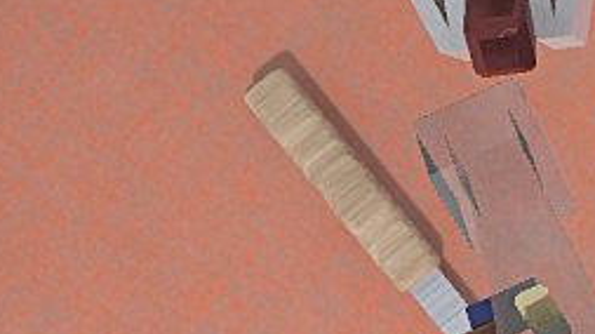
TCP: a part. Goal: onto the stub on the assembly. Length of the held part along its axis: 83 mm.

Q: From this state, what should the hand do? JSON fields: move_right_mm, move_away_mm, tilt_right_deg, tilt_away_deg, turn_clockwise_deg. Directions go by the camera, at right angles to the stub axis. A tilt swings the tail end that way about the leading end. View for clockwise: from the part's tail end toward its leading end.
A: {"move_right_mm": 1.0, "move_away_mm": -3.0, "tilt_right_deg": -14, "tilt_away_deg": -3, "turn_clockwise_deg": 11}
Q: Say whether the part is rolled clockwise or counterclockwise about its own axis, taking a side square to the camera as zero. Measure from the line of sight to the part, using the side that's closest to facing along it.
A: counterclockwise
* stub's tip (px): (499, 54)
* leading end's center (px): (486, 139)
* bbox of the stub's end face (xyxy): [475, 33, 523, 74]
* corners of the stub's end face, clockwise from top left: (475, 39), (515, 33), (523, 69), (485, 74)
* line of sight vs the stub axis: 30.8 degrees
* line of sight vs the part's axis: 39.1 degrees
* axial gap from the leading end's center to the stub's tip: 10.8 mm
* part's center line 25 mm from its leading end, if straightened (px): (478, 301)
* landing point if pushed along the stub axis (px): (488, 79)
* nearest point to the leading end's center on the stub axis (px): (497, 113)
